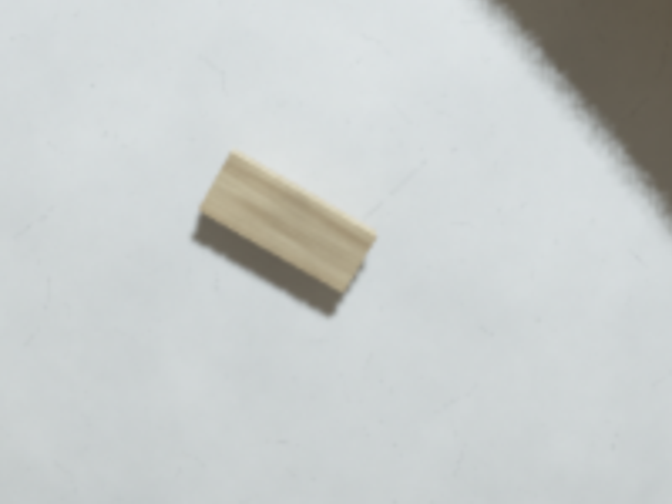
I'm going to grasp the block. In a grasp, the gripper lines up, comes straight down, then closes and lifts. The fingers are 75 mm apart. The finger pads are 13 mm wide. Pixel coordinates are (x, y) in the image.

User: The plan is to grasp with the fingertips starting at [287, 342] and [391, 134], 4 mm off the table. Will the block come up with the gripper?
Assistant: Yes.
